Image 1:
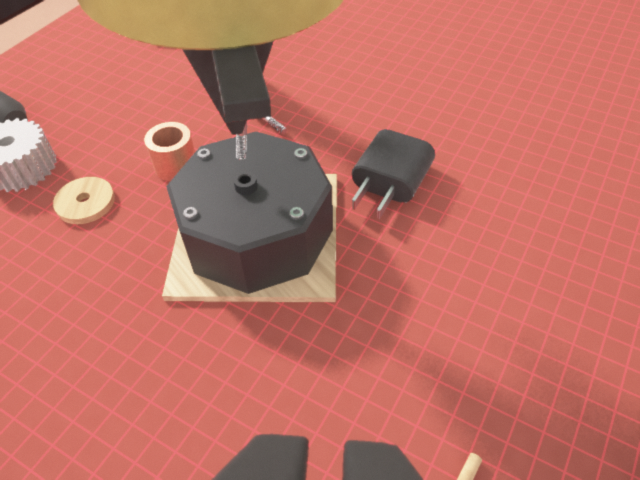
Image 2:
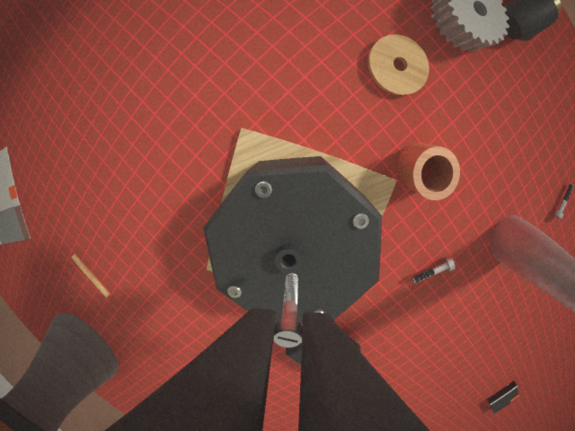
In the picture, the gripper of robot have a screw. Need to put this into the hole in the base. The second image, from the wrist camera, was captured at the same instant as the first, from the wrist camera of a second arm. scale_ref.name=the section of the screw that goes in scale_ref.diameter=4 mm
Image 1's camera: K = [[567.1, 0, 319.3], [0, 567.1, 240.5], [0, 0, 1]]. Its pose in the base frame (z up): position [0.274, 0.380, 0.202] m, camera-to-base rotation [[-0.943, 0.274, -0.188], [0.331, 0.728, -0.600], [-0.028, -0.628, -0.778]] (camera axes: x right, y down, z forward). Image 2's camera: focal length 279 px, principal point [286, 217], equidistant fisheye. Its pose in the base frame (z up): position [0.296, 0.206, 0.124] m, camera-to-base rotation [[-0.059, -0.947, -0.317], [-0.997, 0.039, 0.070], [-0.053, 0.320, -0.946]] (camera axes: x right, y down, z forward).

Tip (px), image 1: [240, 157]
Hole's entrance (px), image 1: [244, 178]
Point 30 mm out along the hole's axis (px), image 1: [234, 120]
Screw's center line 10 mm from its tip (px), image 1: [241, 137]
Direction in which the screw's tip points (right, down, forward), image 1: [-0.13, 0.65, 0.75]
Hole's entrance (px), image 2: [288, 261]
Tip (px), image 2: [292, 277]
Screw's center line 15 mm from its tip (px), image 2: [289, 313]
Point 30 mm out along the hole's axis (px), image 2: [282, 316]
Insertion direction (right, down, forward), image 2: [0.05, -0.32, 0.95]
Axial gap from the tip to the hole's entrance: 10.5 mm
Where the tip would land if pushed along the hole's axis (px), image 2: [293, 262]
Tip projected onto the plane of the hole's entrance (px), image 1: [244, 176]
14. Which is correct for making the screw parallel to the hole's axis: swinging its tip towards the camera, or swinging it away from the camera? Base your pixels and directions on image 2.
Away
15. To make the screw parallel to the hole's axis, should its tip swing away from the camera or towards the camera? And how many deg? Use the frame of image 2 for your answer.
9° away
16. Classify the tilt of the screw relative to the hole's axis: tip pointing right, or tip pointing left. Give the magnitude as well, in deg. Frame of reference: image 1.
9° left
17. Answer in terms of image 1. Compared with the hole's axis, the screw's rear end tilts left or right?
Right
